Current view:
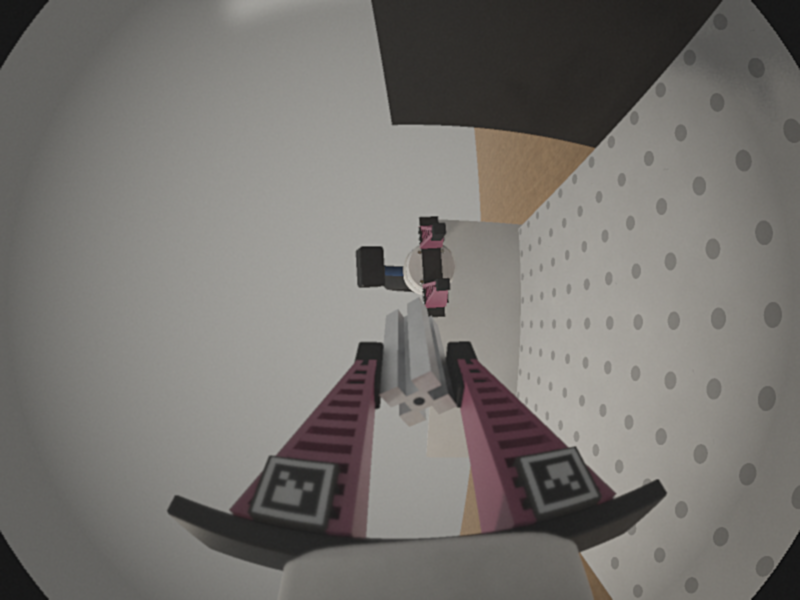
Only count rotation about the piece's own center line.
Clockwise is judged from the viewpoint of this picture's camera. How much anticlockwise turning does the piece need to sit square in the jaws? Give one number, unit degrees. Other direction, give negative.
-32

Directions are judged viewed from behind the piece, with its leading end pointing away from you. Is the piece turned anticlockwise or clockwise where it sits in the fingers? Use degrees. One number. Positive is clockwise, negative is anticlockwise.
-32

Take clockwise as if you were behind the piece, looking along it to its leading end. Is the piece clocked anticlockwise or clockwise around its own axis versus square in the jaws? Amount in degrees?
32 degrees anticlockwise

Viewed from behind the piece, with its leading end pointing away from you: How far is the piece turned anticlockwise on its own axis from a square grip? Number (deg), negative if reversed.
+32
